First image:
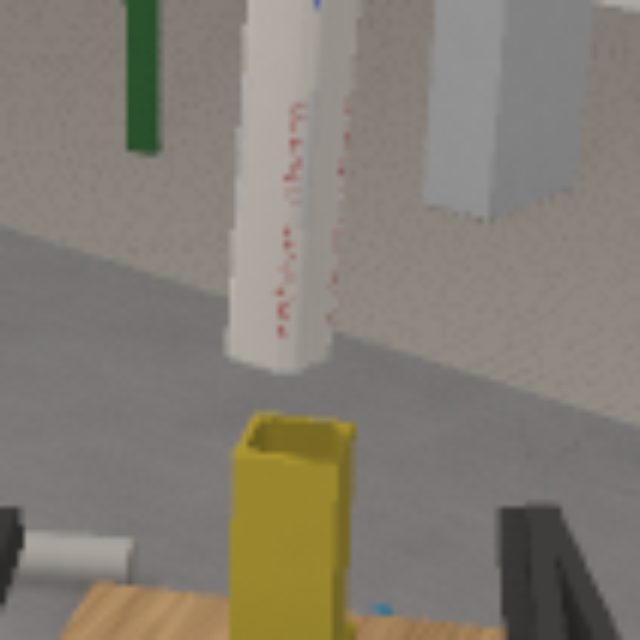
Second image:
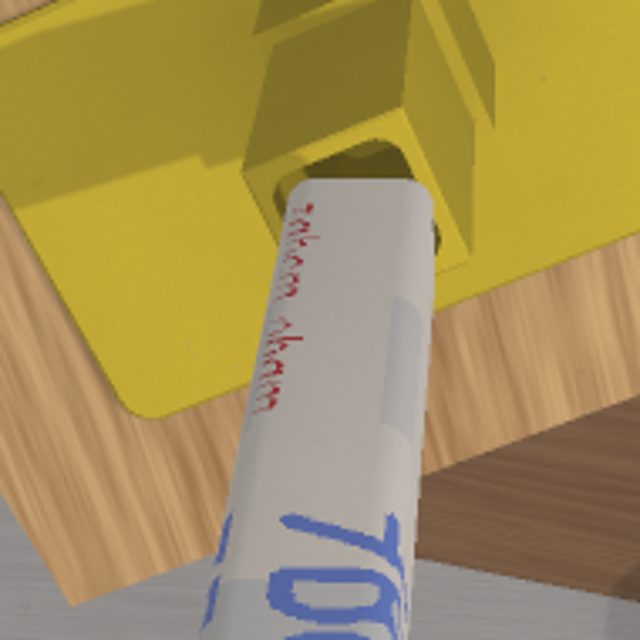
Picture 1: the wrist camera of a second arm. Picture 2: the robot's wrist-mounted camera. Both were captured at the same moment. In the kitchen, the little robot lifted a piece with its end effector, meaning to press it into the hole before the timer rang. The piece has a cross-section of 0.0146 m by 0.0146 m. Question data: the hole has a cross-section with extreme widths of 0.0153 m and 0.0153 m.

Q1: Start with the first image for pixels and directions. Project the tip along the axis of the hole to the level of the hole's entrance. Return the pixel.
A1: [275, 442]

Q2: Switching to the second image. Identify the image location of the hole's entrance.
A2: [357, 218]

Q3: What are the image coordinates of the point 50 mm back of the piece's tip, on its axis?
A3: [326, 505]

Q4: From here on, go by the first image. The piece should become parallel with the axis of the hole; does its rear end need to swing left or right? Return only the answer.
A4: Left

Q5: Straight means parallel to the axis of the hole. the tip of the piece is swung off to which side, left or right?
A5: left

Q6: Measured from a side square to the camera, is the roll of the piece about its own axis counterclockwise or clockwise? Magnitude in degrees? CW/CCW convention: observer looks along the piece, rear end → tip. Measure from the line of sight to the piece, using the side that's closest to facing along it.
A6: Can't tell exactly from this view: probably between 58° clockwise and 24° clockwise. I'd look again from closer, or from another side.

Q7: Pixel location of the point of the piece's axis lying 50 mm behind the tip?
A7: [298, 73]

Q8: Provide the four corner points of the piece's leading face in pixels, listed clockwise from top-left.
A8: [227, 359], [268, 342], [328, 359], [288, 377]

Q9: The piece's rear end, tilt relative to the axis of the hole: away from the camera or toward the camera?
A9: Away

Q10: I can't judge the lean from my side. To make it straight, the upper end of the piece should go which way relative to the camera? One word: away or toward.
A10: toward

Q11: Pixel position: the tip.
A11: [278, 359]

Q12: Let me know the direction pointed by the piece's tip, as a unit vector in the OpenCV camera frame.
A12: [-0.10, 0.91, 0.40]

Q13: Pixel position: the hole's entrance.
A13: [295, 437]

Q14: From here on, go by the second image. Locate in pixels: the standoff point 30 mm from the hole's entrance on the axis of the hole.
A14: [342, 336]

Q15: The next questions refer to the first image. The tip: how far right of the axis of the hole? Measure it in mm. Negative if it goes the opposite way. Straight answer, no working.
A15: -3.5

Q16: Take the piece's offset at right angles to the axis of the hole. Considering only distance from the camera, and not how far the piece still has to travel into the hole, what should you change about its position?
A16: Move it farther from the camera

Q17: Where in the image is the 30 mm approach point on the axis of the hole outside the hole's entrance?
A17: [300, 279]

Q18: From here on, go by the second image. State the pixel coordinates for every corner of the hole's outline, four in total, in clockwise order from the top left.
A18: [263, 183], [392, 129], [450, 254], [323, 304]

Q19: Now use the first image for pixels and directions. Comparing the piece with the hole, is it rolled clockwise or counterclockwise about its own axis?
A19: Clockwise

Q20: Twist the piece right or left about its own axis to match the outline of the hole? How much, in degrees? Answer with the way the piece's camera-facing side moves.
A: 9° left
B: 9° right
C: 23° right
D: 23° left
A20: C

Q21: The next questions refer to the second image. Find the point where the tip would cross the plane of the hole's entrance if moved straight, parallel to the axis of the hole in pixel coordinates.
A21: [369, 183]

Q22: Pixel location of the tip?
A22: [362, 241]

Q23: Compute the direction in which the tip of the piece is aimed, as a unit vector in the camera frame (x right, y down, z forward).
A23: [0.01, -0.60, 0.80]
